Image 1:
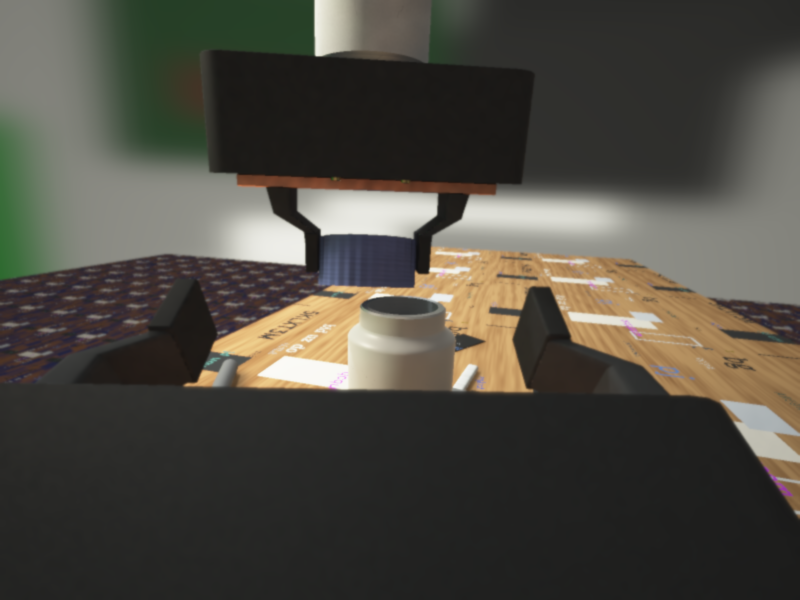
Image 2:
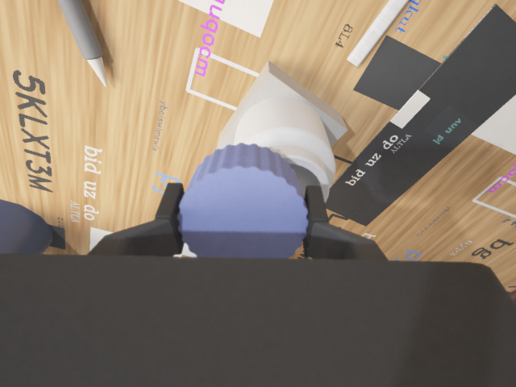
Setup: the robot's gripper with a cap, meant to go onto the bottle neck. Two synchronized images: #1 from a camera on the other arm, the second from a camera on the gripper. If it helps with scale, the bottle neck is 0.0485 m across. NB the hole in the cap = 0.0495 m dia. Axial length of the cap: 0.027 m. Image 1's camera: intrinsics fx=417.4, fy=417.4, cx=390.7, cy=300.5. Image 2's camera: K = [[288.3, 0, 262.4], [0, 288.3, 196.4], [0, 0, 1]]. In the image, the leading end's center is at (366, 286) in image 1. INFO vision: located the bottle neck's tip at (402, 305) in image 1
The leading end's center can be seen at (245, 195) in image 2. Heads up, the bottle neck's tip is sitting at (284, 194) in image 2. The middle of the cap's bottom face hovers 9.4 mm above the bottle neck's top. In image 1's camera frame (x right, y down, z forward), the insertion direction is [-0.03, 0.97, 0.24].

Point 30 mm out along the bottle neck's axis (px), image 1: (405, 252)
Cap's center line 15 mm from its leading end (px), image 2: (244, 211)
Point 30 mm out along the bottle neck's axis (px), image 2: (287, 236)
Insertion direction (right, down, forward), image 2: [0.01, -0.65, 0.76]
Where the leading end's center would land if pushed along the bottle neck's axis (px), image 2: (246, 183)
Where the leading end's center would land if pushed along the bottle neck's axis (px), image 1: (366, 302)
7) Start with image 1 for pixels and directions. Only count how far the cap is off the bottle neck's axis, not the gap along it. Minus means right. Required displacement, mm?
-20.7 mm
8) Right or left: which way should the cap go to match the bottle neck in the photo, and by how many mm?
Right, 20.7 mm
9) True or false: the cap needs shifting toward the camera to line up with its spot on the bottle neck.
True
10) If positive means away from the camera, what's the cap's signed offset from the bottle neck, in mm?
+5.0 mm
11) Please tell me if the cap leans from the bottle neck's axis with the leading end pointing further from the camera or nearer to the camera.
Nearer
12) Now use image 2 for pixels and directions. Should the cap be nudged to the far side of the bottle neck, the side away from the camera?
Yes
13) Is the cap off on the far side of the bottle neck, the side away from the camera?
No
